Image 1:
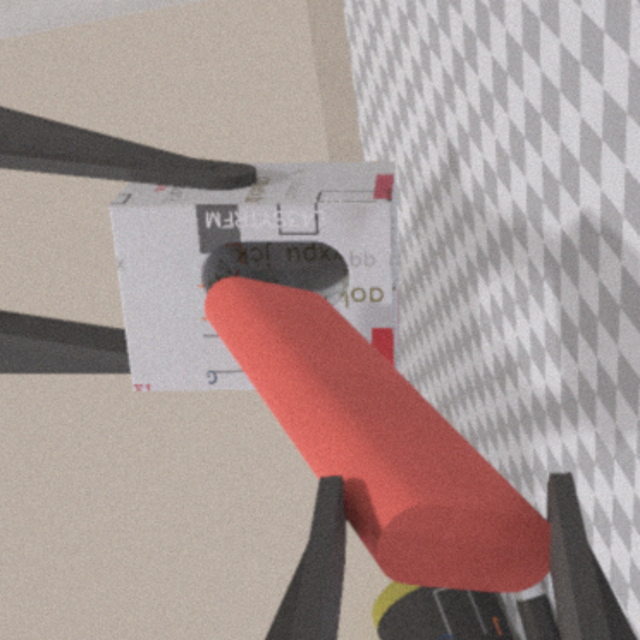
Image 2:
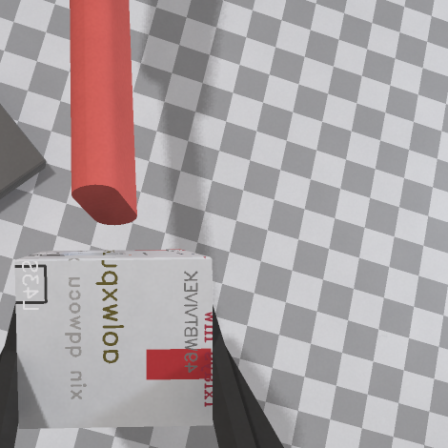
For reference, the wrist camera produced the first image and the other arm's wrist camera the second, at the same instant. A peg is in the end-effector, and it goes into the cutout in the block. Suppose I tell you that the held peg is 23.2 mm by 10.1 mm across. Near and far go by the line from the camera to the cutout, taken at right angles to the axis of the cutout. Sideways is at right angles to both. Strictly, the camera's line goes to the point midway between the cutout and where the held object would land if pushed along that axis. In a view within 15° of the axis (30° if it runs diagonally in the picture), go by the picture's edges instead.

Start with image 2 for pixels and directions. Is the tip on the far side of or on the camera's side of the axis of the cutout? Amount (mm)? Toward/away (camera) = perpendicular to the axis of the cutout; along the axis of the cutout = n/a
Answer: Camera's side, 0.3 mm
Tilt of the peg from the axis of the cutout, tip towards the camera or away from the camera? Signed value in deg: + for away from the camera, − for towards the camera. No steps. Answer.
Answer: -21
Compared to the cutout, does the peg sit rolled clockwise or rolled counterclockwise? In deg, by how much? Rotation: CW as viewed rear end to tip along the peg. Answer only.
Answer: Clockwise, 19°
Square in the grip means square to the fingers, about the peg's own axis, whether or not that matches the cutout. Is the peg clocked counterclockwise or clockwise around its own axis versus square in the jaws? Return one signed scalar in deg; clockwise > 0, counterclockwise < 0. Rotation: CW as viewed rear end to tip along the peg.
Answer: +19
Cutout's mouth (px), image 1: (276, 277)
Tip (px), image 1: (269, 312)
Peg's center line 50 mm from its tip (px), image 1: (361, 420)
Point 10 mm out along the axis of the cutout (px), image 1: (270, 295)
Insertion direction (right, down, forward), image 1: [-0.02, -0.44, 0.90]
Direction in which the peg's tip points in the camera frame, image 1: [-0.38, -0.39, 0.84]
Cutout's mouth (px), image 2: (93, 253)
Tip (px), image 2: (105, 206)
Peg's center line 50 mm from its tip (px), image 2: (101, 14)
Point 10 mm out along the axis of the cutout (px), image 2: (92, 207)
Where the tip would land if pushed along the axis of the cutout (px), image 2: (106, 253)
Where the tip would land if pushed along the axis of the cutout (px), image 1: (276, 292)
